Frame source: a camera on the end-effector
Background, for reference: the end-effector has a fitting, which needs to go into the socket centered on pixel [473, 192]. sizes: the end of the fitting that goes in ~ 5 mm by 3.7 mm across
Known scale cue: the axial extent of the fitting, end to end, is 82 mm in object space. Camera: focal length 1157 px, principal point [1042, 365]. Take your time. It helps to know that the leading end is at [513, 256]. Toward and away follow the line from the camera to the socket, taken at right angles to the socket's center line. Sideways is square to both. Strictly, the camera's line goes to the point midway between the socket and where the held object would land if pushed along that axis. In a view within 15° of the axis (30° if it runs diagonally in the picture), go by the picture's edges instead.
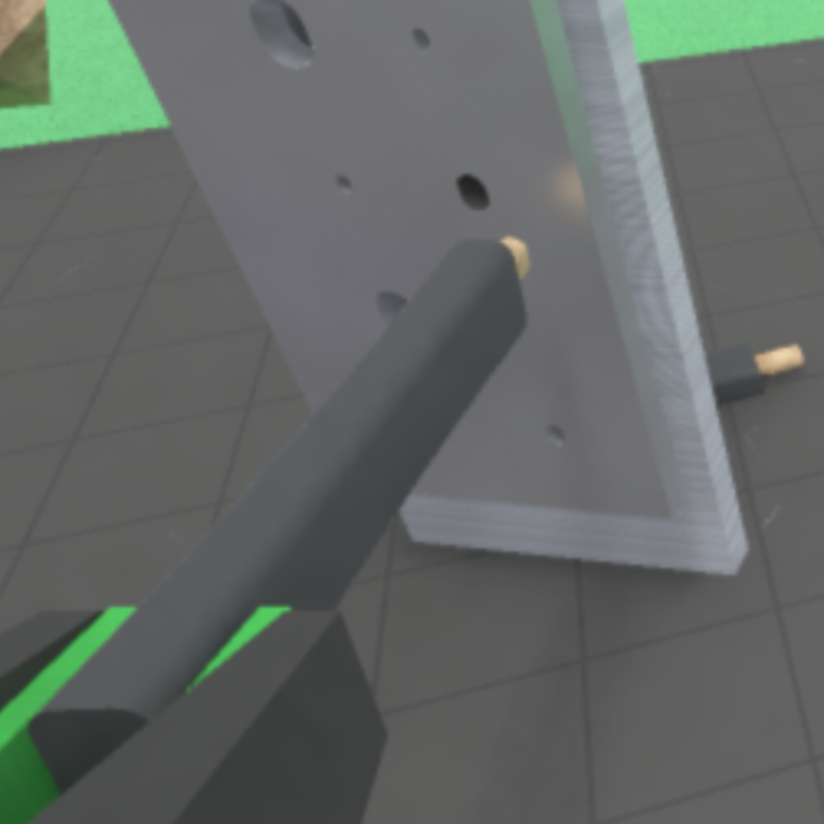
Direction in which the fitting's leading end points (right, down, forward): [-0.09, -0.49, 0.87]
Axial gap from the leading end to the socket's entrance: 6.6 mm
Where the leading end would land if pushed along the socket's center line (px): [539, 229]
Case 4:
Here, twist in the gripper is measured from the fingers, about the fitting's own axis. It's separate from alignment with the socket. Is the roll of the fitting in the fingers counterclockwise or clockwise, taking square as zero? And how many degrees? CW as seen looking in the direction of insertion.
Clockwise, 2.1°
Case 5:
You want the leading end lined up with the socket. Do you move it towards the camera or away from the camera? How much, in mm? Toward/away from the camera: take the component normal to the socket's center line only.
Away, 2.8 mm
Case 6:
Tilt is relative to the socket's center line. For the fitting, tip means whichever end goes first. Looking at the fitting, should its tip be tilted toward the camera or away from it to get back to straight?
toward
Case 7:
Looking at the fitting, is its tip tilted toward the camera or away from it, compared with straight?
away
